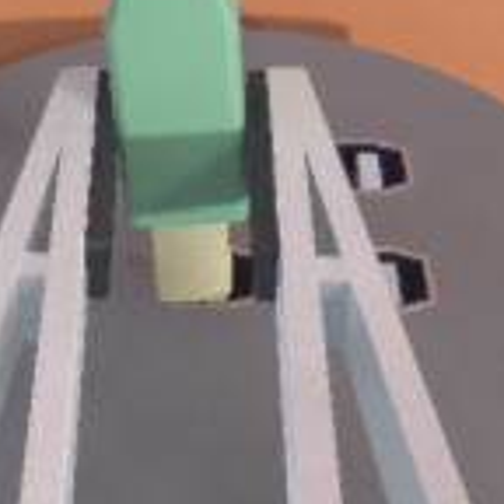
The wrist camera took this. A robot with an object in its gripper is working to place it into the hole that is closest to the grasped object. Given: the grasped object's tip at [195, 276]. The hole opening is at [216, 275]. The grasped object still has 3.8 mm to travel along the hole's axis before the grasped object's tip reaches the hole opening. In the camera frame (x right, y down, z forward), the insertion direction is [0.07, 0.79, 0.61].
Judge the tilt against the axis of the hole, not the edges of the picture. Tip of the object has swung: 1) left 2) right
2
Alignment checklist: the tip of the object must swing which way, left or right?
left
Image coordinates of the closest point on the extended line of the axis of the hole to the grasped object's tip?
[217, 250]
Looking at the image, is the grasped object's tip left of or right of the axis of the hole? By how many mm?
left, 2.2 mm
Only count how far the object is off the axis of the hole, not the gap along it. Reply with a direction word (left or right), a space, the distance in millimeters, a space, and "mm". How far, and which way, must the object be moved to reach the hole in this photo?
right 2.2 mm
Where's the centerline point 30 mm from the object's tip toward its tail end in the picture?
[174, 29]
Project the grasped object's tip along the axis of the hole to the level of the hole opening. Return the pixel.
[195, 301]
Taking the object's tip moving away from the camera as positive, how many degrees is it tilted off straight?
-3°
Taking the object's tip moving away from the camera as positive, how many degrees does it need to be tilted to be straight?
3°
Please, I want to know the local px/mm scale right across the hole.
9.4
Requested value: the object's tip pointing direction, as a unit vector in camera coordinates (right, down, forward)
[0.13, 0.82, 0.56]
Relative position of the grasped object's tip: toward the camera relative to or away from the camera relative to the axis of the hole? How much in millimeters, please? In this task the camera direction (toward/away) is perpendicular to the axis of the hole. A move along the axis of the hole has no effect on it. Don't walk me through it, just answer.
toward, 4.1 mm
